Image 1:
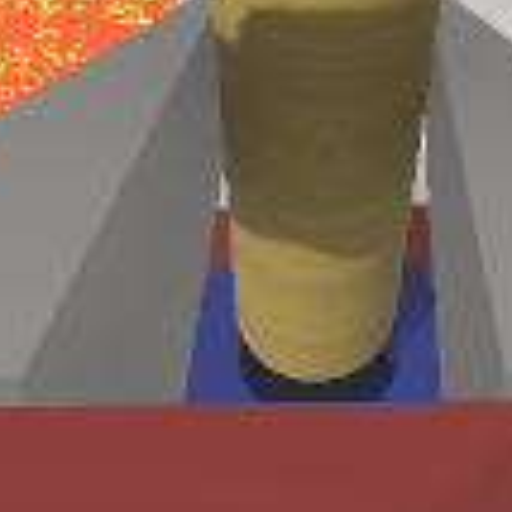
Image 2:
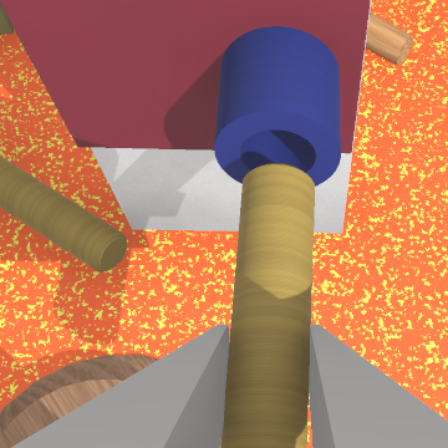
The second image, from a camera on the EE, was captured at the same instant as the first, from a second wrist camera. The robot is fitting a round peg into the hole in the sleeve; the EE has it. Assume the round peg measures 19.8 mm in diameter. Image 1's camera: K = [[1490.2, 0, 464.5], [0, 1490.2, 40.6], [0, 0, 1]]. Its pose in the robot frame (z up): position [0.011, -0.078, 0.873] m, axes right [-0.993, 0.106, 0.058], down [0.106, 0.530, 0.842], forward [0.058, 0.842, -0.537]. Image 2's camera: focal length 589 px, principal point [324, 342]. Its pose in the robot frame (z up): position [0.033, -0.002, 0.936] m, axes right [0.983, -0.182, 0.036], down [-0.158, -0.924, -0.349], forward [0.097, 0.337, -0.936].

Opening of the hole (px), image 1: [319, 346]
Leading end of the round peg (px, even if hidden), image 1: [316, 310]
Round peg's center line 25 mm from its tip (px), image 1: [319, 222]
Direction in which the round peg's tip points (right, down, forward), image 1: [-0.10, 0.54, 0.84]
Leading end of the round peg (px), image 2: [279, 181]
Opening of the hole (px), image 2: [278, 155]
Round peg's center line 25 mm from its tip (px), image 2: [274, 262]
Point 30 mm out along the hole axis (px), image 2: [274, 252]
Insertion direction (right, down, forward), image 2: [0.00, -0.94, 0.35]
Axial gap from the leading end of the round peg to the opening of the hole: 6.5 mm
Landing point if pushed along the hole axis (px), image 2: [279, 161]
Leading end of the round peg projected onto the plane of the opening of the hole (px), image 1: [316, 330]
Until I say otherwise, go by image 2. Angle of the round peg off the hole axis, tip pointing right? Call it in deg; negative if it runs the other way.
+1
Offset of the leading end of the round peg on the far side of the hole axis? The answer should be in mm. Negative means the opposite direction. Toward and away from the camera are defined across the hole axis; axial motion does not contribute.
+2.3
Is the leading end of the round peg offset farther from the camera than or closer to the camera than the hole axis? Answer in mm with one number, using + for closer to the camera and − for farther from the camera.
-2.3
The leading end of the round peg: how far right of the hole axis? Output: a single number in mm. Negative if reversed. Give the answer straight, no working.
+0.5
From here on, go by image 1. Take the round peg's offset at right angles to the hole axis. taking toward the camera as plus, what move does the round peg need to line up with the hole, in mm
+2.3 mm
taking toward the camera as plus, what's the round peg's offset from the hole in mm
-2.3 mm
